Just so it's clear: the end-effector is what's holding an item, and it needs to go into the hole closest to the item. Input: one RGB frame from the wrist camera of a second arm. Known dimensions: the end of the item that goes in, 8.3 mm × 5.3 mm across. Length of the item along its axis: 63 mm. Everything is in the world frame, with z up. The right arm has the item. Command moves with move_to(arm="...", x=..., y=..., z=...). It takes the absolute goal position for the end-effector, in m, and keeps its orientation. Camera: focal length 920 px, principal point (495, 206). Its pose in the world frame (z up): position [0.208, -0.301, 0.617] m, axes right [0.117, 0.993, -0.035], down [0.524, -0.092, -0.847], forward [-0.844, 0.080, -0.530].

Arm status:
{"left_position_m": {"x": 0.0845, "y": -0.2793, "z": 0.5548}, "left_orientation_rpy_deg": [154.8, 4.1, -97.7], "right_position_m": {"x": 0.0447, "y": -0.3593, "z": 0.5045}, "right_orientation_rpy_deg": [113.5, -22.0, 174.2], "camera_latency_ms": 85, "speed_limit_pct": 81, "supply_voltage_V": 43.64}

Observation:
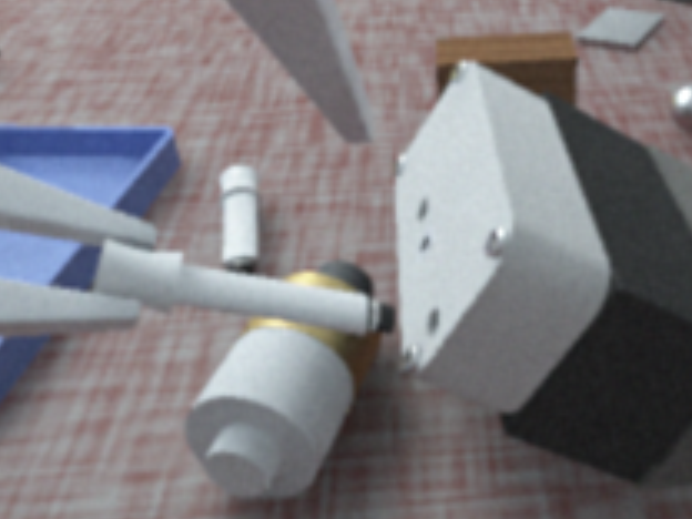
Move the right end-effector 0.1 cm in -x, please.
move_to(arm="right", x=0.0437, y=-0.3593, z=0.5045)
